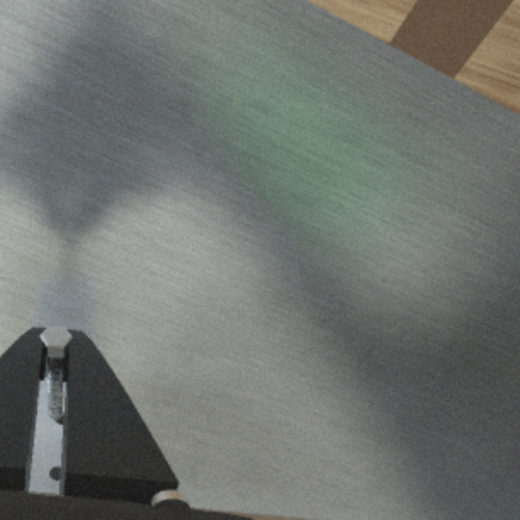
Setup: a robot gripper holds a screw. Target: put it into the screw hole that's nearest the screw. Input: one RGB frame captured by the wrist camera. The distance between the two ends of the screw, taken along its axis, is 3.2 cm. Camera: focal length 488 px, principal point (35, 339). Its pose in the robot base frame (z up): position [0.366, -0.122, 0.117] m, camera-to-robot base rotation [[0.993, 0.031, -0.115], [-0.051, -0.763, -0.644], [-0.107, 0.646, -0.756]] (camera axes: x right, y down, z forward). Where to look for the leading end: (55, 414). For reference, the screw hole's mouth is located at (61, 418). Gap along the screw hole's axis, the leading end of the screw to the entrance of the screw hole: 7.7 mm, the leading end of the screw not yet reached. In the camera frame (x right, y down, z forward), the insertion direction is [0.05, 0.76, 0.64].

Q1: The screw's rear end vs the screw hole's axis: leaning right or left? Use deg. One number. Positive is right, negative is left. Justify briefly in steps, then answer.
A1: Leading end at (55, 414)
30 mm back along its center line: (56, 342)
If it were straight, that would be at (52, 328)
The difference has a component of 3.3 px right
At about 4.4 px/mm, that's 3.3 / 4.4 = 0.7 mm
Its rear end leans asin(0.7 / 30) = 1° that way, so its leading end points left
Answer: 1
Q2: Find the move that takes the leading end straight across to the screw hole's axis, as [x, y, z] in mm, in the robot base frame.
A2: [1.2, 0.0, -5.2]
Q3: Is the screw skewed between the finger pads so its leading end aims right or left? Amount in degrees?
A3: 3 deg right
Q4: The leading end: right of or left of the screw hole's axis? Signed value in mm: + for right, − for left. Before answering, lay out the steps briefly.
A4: Leading end at (55, 414), screw hole at (61, 418)
Gap along the axis ≈ 7.7 mm
Pushed straight in, it lands at (56, 433)
Its miss has a component of 6.0 px left
Scale that way ≈ 3.52 px/mm
Offset = 6.0 / 3.52 = 1.7 mm
Answer: -1.7
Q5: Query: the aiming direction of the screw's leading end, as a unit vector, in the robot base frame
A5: [-0.04, -0.99, -0.15]
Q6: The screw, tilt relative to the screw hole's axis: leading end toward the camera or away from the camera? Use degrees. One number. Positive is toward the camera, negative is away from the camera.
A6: -9
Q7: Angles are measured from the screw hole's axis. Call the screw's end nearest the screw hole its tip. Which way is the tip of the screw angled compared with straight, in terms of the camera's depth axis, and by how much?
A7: Away from the camera, 9°
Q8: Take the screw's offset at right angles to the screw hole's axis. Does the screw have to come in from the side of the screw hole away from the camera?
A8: No
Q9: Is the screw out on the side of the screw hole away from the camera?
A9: No
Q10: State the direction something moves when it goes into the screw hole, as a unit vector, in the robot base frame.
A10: [0.00, -1.00, 0.00]
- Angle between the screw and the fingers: 79 deg
